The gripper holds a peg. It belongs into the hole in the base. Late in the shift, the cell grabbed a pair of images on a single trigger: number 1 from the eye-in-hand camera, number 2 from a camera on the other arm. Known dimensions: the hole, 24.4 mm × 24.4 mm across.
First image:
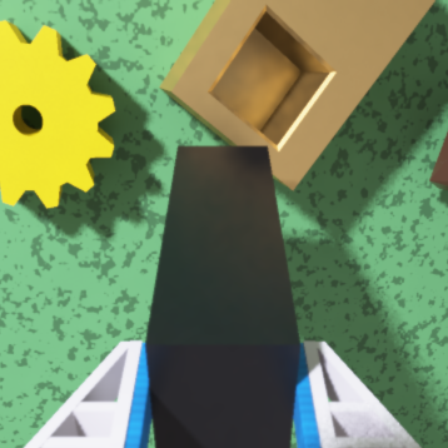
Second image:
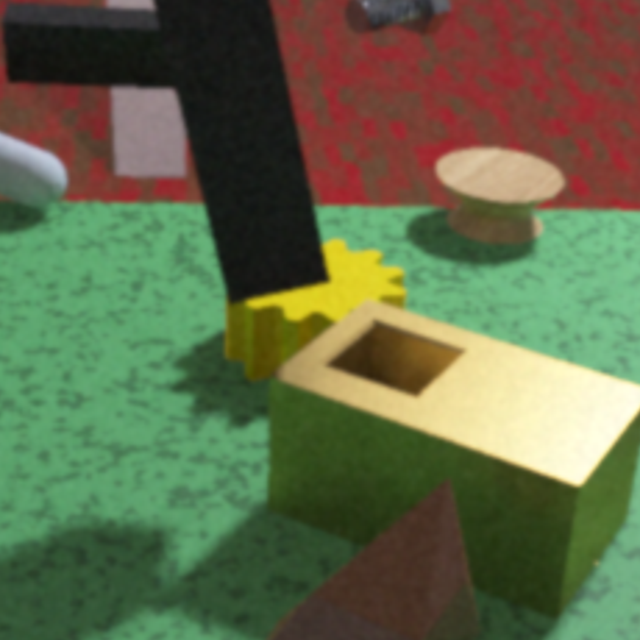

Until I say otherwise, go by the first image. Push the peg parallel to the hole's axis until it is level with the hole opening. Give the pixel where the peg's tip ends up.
(215, 182)
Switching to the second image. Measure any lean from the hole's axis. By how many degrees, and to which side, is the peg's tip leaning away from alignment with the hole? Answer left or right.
14 degrees, right
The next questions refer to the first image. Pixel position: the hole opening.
(272, 81)
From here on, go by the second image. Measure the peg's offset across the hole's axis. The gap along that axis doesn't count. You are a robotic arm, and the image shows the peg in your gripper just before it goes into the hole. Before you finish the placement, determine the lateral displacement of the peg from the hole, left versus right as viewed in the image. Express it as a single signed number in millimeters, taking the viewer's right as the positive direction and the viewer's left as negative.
-28.7 mm
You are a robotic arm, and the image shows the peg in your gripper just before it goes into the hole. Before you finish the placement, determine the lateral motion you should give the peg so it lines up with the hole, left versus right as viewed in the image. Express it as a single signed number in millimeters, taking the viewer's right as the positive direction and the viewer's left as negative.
+28.7 mm
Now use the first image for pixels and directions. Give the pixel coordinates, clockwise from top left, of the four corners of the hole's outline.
(266, 10), (331, 72), (278, 146), (212, 91)
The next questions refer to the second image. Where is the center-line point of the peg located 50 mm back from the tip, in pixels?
(226, 66)
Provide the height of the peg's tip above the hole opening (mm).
12.4 mm
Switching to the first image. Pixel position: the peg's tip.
(222, 189)
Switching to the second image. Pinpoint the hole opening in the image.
(394, 356)
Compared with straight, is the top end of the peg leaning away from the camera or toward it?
Away
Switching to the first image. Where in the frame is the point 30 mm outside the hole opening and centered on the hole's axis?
(304, 84)
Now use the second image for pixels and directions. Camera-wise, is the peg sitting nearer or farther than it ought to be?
farther
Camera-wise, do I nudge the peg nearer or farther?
nearer
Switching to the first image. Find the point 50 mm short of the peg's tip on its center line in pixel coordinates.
(222, 282)
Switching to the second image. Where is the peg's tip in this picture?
(275, 278)
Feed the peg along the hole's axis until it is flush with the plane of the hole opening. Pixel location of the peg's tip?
(274, 323)
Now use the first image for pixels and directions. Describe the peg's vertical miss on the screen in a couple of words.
Too far down
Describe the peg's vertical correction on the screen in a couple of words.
Move it up
